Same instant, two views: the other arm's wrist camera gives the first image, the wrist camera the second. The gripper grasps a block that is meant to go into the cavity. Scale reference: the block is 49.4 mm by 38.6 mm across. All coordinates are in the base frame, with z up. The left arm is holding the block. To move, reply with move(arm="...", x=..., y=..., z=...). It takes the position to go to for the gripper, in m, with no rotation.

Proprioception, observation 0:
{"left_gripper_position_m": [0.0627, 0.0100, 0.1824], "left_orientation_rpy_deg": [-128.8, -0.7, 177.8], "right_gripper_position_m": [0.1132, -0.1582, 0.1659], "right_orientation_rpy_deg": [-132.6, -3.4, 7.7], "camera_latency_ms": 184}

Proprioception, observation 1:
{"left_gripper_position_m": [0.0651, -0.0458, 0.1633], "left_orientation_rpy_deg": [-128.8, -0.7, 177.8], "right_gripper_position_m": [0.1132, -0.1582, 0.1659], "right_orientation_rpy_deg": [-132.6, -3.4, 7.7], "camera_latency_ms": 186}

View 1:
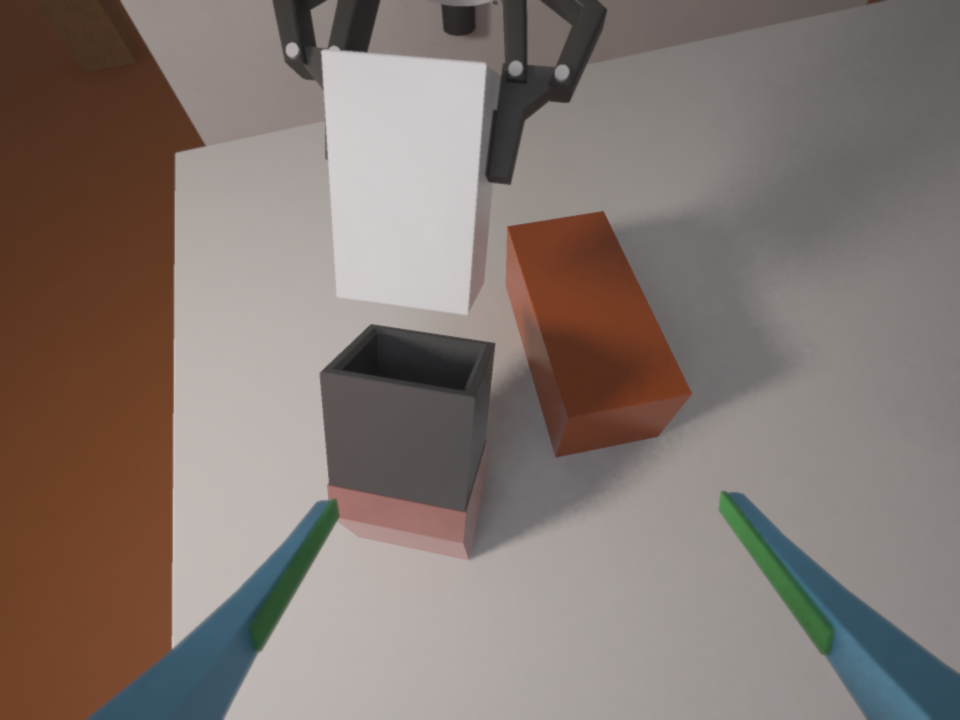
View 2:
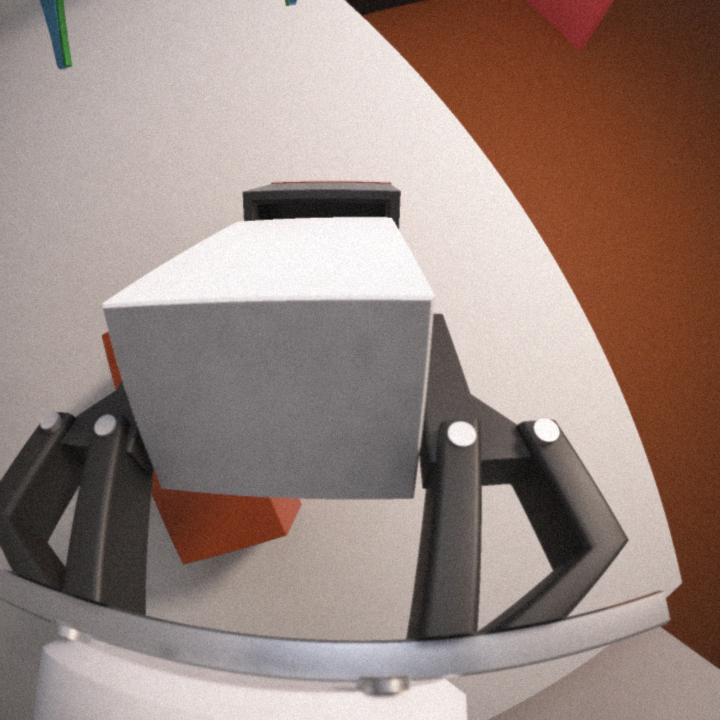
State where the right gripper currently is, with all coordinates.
[0.1132, -0.1582, 0.1659]
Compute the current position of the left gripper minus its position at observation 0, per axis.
[0.0024, -0.0558, -0.0191]
